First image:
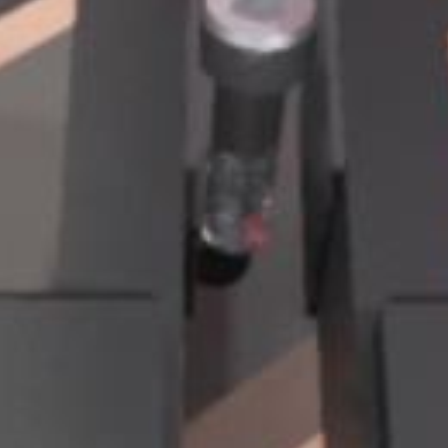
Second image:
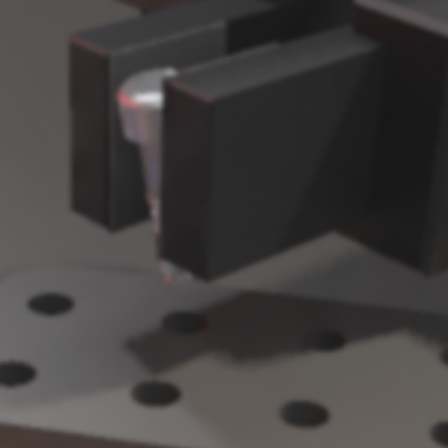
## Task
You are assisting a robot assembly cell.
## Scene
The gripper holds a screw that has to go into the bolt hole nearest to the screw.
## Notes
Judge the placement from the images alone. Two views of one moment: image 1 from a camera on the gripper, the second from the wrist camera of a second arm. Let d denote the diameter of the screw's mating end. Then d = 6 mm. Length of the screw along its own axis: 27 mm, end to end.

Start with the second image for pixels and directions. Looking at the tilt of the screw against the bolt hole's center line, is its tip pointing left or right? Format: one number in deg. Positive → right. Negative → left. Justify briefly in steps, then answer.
Tip at (182, 272)
20 mm back along its center line: (162, 137)
If it were straight, that would be at (187, 130)
The difference has a component of 24.9 px left
At about 7.95 px/mm, that's 24.9 / 7.95 = 3.1 mm
Its top leans asin(3.1 / 20) = 9° that way, so its tip points right
=> 9
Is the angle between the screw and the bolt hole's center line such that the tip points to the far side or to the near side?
Far side
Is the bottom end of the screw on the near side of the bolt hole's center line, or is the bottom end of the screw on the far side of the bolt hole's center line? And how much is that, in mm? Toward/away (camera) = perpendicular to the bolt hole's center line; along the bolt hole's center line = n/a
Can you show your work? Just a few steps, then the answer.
The second image: tip at (182, 272), bolt hole at (185, 321)
The first image: tip at (235, 228), bolt hole at (215, 255)
Let g be the gap along the axis, d the offset away from the second image's camera, and s the offset to the right in the second image
s ≈ -0.6 mm
In the second image it looks 6.6 mm out along the axis: 0.87 g + 0.49 d = 6.6
In the first image it looks 2.5 mm out along the axis: 0.45 g - 0.59 d - 0.67 s = 2.5
Solving: g = 6.7 mm, d = 1.6 mm
=> Far side, 1.6 mm
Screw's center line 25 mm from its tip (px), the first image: (258, 20)
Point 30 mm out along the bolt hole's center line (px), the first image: (224, 71)
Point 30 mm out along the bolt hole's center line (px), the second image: (193, 110)
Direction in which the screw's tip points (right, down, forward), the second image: [0.11, 0.74, 0.67]
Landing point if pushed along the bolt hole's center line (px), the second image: (181, 315)
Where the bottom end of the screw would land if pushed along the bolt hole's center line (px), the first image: (233, 262)
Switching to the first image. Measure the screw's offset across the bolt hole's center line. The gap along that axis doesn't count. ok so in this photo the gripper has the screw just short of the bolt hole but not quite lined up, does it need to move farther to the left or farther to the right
farther to the left
